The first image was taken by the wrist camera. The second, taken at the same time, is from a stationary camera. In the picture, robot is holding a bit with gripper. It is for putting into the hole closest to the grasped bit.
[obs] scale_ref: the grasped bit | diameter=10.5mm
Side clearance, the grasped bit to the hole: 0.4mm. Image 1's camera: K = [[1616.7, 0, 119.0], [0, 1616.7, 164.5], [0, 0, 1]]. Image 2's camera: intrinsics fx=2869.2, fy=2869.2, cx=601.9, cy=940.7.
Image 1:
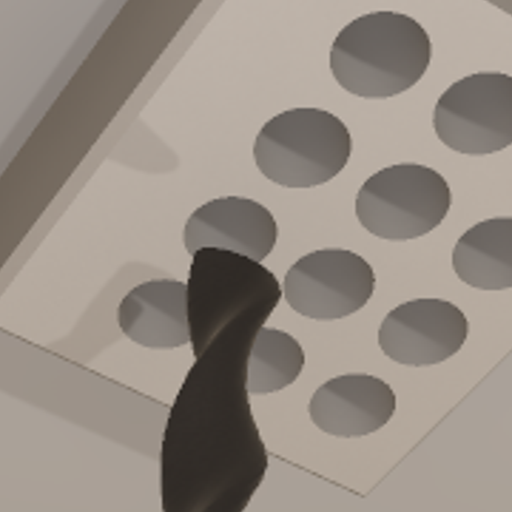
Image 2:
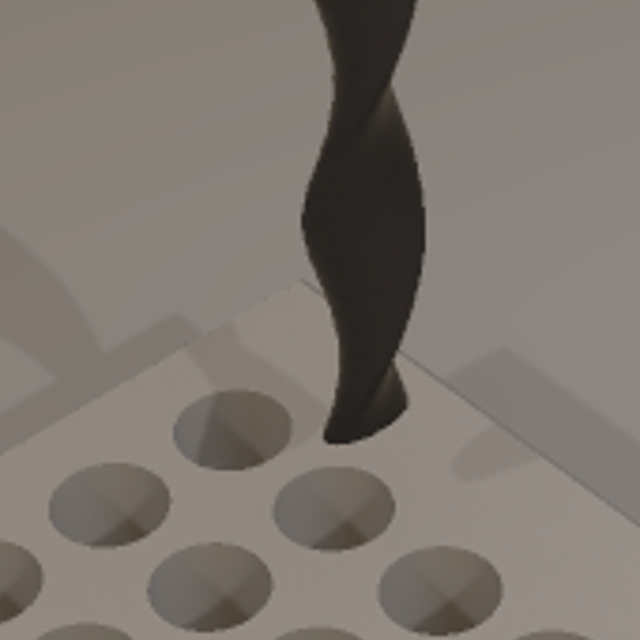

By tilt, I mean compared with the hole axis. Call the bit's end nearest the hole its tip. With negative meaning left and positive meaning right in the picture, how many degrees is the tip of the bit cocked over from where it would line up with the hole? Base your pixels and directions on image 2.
-3°
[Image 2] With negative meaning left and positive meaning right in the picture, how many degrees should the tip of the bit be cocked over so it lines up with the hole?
3°
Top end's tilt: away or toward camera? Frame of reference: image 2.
away
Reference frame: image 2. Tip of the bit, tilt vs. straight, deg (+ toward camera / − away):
8°
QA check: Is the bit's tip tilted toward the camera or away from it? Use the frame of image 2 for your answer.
The tip is tilted 8° toward the camera.
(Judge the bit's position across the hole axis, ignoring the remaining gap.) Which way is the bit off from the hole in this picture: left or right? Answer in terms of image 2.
right
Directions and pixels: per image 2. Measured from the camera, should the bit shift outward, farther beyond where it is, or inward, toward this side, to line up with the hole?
Outward
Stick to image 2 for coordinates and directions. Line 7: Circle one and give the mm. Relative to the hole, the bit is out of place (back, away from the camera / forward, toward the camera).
Forward, toward the camera, 1.1 mm
